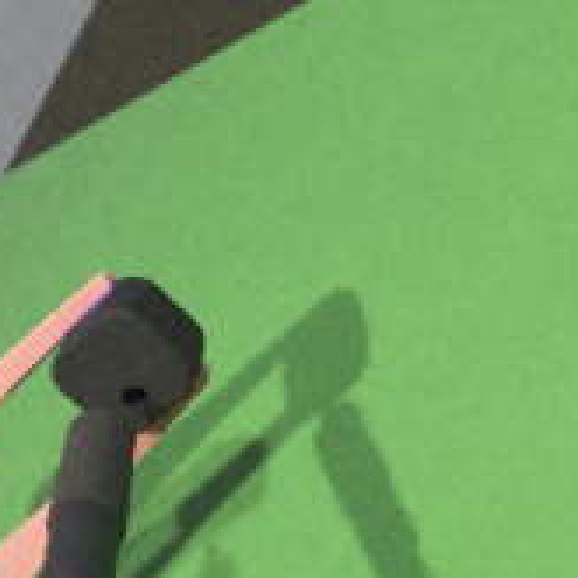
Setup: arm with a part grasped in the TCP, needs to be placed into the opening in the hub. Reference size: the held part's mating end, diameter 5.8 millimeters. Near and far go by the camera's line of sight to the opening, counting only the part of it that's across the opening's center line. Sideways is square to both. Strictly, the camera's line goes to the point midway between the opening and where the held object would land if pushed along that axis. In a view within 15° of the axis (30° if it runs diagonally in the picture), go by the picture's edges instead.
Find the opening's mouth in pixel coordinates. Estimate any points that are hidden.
(135,398)
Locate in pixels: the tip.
(105,411)
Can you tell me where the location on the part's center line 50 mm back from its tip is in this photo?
(82,549)
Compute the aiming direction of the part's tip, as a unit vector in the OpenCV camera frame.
[0.01, -0.52, 0.85]
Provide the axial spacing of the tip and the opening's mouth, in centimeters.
1.0 cm
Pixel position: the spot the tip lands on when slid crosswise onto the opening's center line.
(126,420)
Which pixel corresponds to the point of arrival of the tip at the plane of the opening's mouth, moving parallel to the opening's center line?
(115,389)
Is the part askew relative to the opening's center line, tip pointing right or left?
Left
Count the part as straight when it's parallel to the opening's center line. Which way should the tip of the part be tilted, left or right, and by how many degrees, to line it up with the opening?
Right, 7.4 degrees
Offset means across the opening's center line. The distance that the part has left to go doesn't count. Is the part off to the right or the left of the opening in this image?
The left
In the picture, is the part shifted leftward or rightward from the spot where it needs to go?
It's shifted leftward.
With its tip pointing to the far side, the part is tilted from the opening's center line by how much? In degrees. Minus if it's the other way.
6.0
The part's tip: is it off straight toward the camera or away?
Away, by 6.0°.
